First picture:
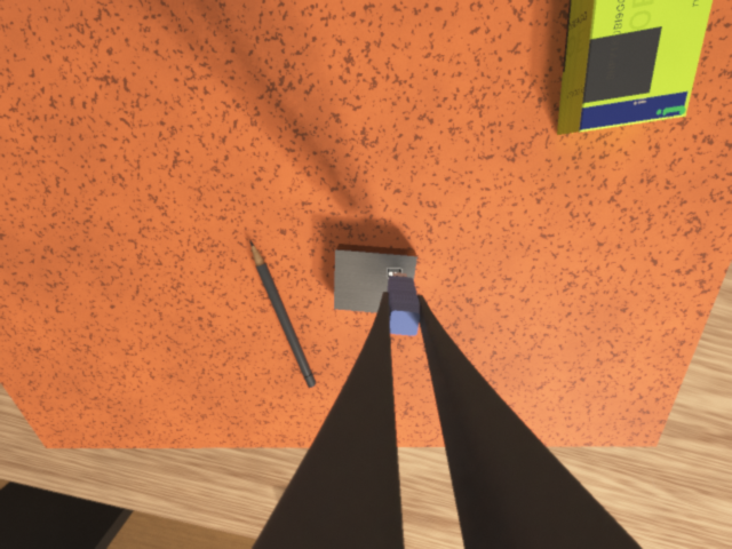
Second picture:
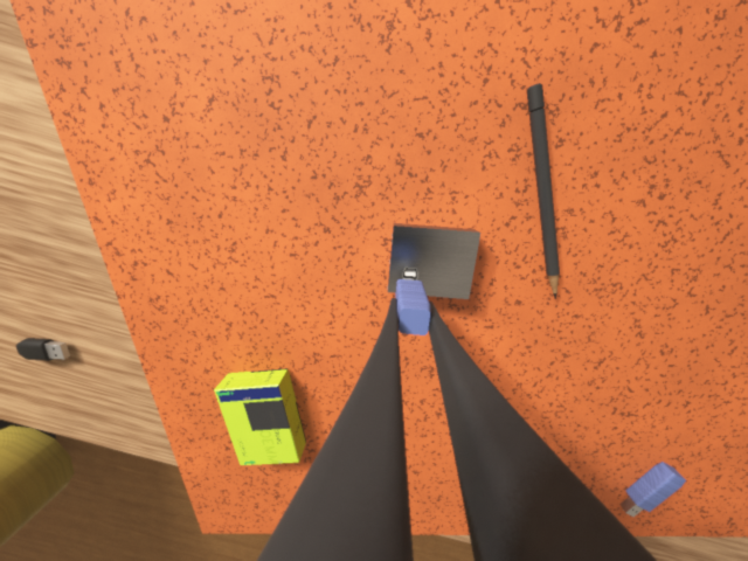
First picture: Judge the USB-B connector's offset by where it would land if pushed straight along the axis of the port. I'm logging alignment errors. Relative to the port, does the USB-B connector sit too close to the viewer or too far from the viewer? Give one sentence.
It sits too close to the viewer.
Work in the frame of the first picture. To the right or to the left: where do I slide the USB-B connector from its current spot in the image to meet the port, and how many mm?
To the left, 2 mm
